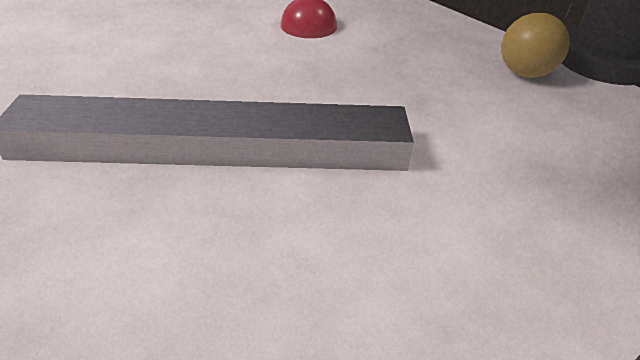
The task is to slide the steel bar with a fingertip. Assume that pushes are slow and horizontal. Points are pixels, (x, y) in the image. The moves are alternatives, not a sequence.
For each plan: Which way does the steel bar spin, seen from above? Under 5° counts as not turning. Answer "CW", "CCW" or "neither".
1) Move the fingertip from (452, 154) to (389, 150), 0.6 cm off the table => neither
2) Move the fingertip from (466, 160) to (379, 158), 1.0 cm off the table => neither
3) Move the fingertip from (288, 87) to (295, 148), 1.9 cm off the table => CW
